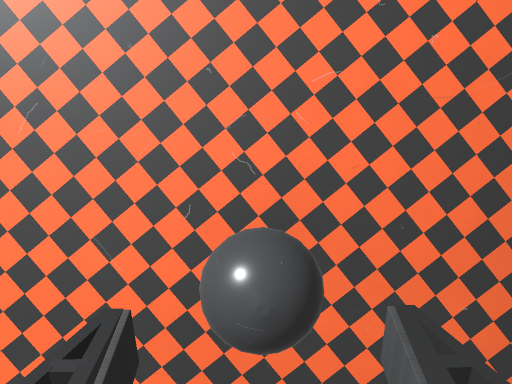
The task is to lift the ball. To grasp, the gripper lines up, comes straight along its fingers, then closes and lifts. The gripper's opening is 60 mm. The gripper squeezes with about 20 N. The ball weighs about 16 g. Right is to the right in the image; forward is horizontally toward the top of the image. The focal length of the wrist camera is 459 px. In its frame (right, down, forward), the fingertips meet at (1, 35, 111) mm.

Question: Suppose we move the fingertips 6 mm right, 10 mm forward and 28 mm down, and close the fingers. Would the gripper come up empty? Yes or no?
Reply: No

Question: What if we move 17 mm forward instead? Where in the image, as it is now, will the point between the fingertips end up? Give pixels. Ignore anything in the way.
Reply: (259, 263)
